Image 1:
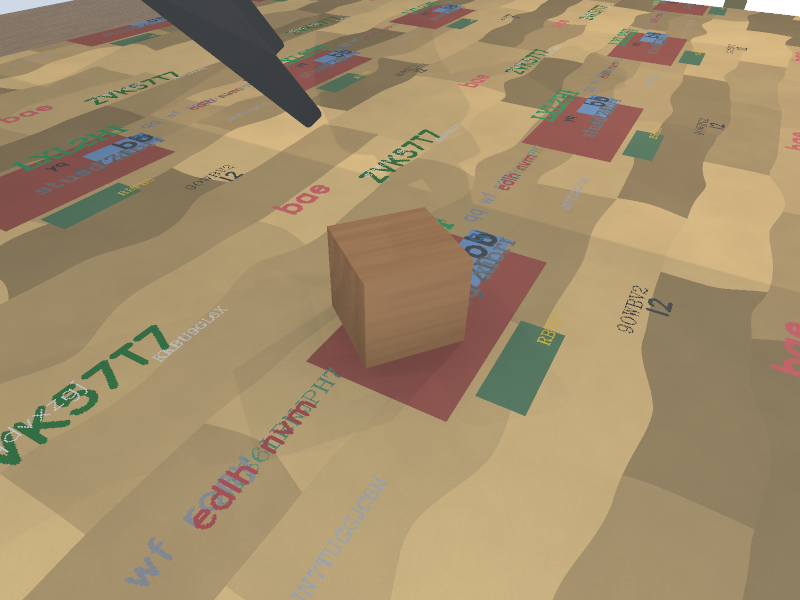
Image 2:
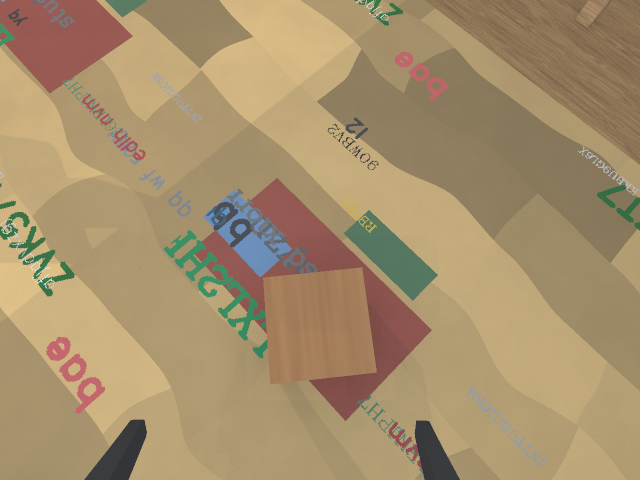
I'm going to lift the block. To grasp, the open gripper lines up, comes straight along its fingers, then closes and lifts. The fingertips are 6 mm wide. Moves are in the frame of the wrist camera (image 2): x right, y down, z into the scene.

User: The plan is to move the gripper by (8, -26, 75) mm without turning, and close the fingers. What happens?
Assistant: The fingers miss it, and close on air.

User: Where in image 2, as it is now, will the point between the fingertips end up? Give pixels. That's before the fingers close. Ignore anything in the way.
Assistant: (312, 295)

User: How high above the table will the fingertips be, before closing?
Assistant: 46 mm

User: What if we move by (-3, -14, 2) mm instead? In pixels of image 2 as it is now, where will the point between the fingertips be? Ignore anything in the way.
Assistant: (270, 373)

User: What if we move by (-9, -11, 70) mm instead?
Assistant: (275, 330)

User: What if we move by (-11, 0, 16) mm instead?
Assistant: (249, 403)

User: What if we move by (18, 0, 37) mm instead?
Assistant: (340, 380)

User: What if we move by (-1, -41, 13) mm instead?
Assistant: (281, 273)

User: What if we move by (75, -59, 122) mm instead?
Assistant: (435, 226)

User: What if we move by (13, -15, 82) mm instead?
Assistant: (325, 317)
